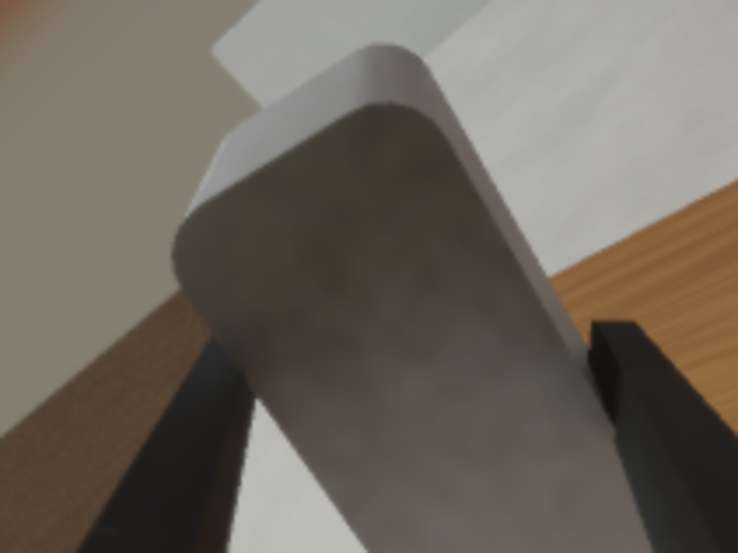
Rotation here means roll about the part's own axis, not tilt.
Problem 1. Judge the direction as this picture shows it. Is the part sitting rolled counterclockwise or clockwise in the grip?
Counterclockwise

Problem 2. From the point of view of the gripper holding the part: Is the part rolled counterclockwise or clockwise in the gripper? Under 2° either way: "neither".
Counterclockwise

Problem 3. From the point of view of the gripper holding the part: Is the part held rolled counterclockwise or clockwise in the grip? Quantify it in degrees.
Counterclockwise, 31.1°
